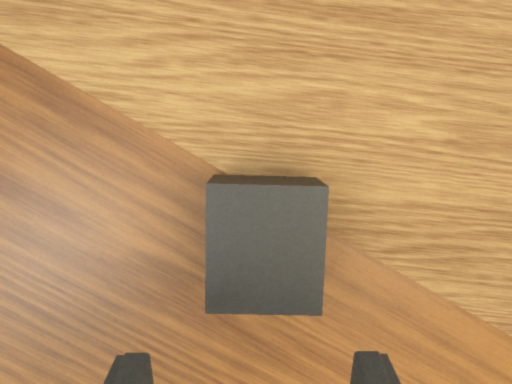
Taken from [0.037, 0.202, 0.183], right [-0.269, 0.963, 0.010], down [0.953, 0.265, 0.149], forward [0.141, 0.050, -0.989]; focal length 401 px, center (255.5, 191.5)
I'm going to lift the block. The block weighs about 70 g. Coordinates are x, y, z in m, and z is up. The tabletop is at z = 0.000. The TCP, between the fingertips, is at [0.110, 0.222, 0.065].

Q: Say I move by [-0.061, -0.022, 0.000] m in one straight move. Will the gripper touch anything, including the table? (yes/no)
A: no

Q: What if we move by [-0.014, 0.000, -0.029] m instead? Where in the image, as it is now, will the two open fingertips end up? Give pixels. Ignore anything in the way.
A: [179, 295] and [343, 294]

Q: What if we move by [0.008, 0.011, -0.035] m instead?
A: [196, 346] and [350, 345]

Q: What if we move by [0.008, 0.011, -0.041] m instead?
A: [197, 339] and [346, 338]
